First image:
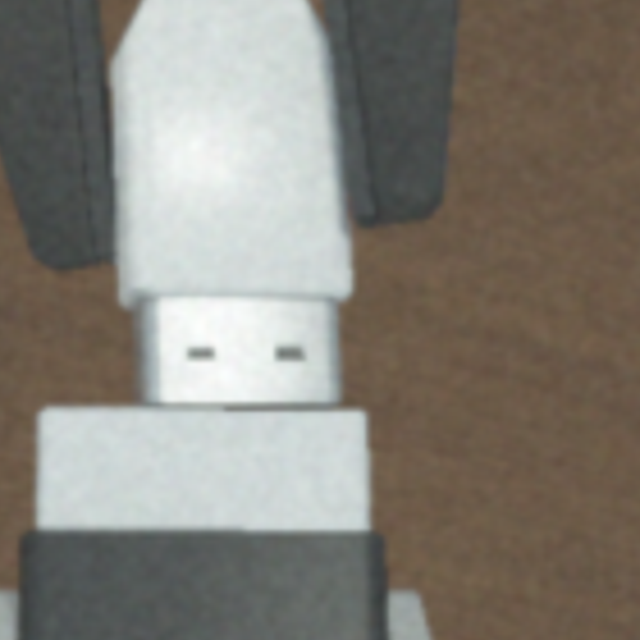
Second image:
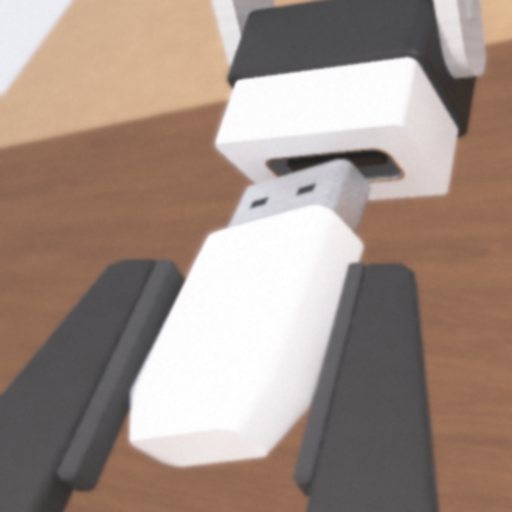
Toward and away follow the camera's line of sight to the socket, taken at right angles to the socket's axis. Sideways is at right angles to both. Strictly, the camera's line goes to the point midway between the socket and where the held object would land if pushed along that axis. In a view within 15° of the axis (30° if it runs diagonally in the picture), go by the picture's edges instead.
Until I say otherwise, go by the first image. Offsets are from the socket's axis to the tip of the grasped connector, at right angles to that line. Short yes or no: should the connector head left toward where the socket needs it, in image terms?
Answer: Yes

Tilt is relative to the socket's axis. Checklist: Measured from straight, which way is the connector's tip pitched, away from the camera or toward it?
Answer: The tip is pitched 12° away from the camera.

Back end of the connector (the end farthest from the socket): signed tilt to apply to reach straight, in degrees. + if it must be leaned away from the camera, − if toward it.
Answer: 12°
